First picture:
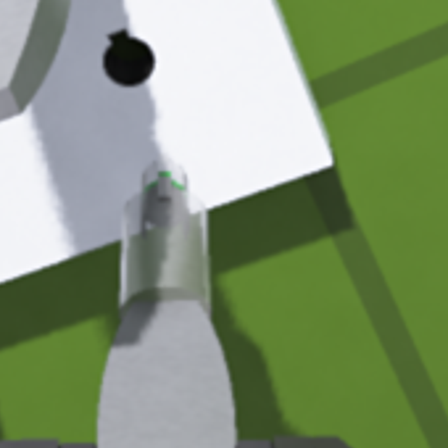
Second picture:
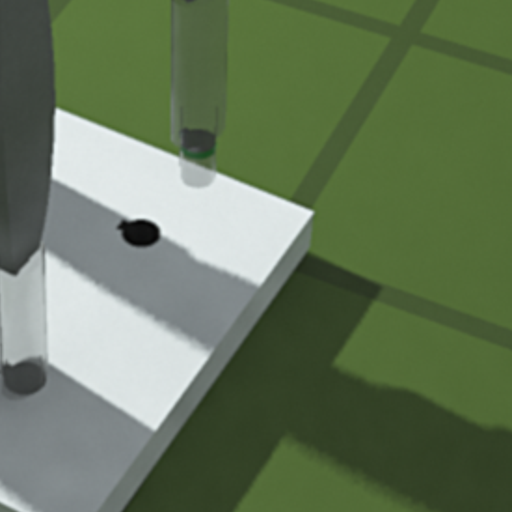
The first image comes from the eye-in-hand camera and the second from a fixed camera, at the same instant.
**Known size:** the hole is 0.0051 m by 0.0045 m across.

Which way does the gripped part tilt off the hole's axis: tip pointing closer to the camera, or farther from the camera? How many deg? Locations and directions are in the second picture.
2° closer
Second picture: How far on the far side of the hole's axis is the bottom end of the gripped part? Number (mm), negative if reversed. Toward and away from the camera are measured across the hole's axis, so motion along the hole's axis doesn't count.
-2.4
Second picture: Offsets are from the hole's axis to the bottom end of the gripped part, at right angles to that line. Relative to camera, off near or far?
Near
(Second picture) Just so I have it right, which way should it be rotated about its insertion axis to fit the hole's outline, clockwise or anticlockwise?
Anticlockwise
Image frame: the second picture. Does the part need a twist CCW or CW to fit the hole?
It needs a 21° twist CCW.
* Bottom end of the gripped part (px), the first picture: [164, 180]
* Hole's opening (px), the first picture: [129, 61]
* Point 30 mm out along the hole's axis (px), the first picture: [125, 212]
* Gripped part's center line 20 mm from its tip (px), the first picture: [165, 282]
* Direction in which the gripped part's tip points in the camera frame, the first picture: [0.01, -0.49, 0.87]
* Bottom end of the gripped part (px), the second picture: [197, 176]
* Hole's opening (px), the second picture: [141, 233]
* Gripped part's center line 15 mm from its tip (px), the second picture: [199, 70]
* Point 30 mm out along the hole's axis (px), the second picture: [146, 33]
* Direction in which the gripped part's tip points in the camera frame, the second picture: [0.07, 0.73, 0.68]
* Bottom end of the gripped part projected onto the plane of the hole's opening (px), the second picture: [193, 250]
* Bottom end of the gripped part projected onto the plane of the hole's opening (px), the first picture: [164, 124]
